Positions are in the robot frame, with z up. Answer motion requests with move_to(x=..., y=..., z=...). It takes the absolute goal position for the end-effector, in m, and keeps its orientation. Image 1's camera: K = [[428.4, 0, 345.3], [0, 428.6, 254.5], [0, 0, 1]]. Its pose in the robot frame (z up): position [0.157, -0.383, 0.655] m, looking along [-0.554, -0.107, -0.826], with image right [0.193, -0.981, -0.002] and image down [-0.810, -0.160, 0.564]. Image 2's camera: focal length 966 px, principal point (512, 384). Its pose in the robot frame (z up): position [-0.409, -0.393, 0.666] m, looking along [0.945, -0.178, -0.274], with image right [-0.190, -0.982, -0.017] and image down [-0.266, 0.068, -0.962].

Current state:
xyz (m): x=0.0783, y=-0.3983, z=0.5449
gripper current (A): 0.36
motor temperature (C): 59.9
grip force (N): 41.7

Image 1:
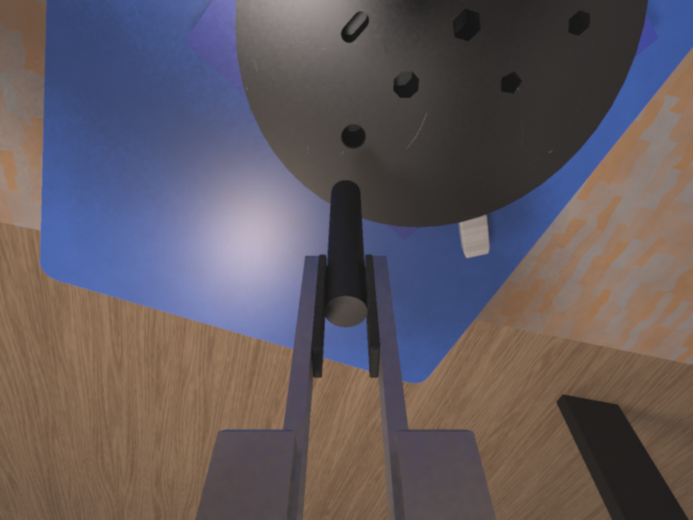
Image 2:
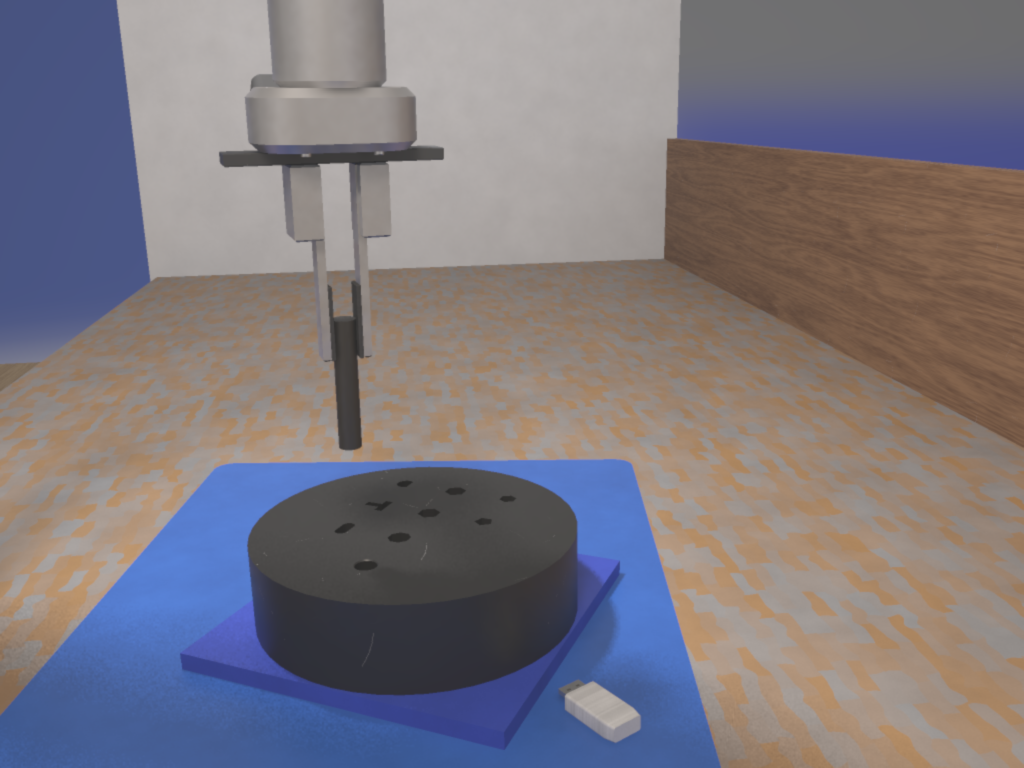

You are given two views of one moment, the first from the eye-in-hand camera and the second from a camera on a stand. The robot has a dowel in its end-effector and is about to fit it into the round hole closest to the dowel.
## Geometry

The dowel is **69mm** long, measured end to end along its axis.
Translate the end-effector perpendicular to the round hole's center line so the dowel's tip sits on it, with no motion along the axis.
move_to(x=0.0789, y=-0.4023, z=0.5449)
